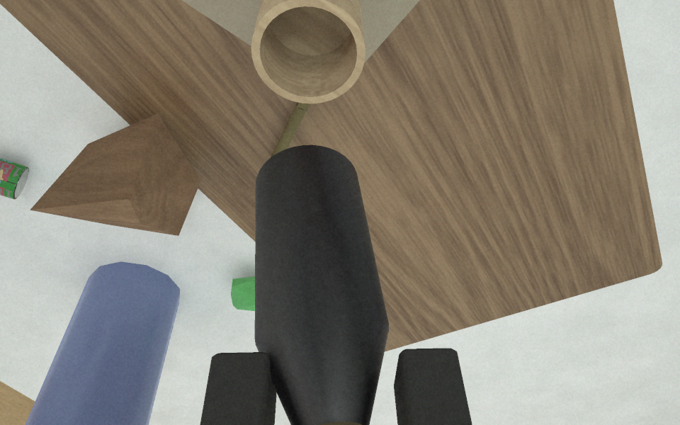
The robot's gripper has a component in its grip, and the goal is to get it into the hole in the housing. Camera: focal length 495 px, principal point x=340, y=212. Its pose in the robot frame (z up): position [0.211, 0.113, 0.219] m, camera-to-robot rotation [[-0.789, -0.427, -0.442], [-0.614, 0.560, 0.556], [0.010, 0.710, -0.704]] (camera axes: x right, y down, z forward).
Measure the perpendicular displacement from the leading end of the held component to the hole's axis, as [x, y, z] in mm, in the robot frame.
[8.7, -11.2, 0.0]

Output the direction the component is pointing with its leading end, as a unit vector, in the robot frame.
[0.09, 0.06, -0.99]

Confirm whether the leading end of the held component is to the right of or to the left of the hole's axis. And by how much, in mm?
right, 1.4 mm

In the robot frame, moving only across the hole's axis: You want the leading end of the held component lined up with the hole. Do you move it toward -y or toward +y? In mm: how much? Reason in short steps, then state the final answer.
Move to the right ≈ -1.4 mm, along [-0.84, -0.54, 0.00]
Move away from the viewer ≈ -14.1 mm, along [-0.54, 0.84, 0.00]
y: -1.4 × -0.54 + -14.1 × 0.84 = -11.1 mm
Answer: -y, 11.1 mm

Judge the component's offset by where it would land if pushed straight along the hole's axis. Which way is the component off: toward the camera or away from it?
Away from the camera, 14.1 mm.

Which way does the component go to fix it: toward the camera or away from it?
Toward the camera, 14.1 mm.

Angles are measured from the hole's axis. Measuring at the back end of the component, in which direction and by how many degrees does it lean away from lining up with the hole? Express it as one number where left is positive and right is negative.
-6°

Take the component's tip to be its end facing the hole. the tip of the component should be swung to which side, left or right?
right
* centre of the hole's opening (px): x=308, y=54
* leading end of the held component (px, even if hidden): x=307, y=184
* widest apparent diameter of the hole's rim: 97 px
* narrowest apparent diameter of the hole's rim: 89 px
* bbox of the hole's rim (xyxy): [260, 6, 356, 96]
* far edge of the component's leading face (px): x=304, y=217
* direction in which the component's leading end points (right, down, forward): [-0.12, -0.71, 0.70]
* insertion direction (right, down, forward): [-0.01, -0.71, 0.70]
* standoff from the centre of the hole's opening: 26.5 mm
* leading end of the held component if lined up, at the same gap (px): x=303, y=125
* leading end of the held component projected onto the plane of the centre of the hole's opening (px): x=311, y=110
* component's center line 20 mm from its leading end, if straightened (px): x=302, y=261
